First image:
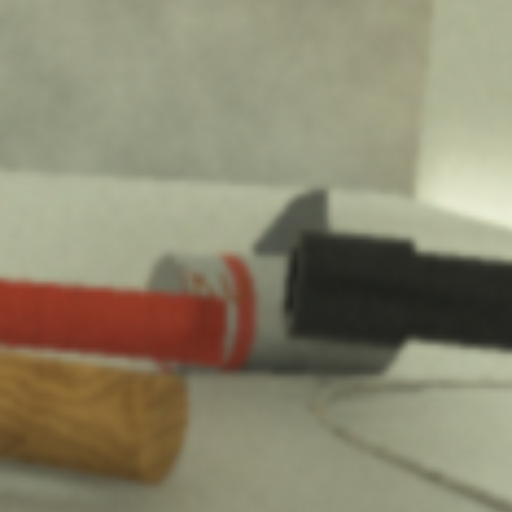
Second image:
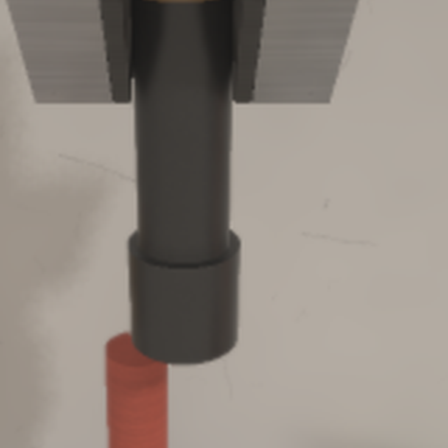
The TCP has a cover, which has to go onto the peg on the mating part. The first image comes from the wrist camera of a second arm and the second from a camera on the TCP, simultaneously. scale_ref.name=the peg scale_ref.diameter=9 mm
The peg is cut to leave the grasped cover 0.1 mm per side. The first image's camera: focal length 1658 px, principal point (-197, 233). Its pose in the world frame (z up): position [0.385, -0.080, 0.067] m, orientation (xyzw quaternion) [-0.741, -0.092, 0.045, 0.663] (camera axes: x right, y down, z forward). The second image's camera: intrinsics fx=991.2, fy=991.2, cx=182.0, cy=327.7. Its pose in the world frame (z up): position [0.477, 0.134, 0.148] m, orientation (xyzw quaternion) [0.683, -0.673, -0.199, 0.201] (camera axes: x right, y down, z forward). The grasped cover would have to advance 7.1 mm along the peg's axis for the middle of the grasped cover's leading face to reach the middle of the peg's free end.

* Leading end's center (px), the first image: (291, 283)
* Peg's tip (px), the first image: (224, 332)
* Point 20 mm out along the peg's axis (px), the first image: (385, 346)
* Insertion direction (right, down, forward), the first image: [-0.98, -0.08, 0.19]
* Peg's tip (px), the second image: (136, 348)
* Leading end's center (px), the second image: (184, 337)
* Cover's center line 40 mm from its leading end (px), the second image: (182, 23)
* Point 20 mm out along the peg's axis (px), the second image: (134, 219)
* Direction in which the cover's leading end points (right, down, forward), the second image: [0.01, 0.86, 0.52]
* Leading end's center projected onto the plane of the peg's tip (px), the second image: (183, 382)
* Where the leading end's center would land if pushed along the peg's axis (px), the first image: (232, 278)
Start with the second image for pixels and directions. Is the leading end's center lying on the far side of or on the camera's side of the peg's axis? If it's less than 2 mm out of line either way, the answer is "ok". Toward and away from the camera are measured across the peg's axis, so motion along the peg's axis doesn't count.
Camera's side
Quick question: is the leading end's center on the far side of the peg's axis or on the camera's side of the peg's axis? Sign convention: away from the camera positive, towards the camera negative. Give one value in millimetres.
-8.0
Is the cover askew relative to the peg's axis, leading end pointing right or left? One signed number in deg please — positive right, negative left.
+1
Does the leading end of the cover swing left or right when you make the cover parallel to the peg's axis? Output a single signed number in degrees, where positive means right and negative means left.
-1
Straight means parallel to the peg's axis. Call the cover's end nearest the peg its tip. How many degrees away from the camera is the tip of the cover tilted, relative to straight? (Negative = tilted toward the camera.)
-2°
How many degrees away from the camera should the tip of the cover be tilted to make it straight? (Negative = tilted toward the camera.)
2°
